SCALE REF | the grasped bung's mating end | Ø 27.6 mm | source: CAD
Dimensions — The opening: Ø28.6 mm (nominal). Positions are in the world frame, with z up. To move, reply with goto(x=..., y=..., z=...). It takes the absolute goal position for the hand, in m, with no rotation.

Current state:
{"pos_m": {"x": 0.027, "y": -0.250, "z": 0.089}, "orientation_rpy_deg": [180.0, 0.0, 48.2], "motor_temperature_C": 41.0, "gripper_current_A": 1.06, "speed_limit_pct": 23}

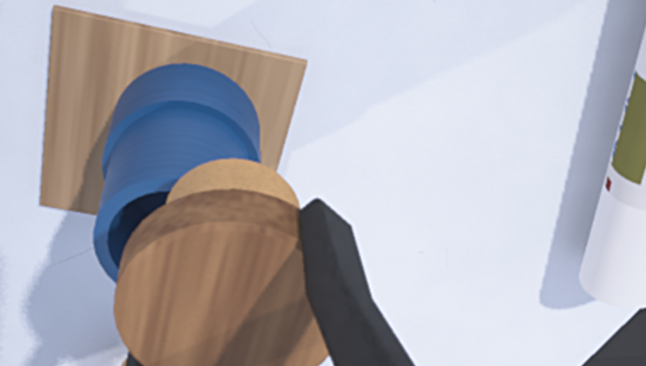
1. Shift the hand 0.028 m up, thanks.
goto(x=0.027, y=-0.250, z=0.117)
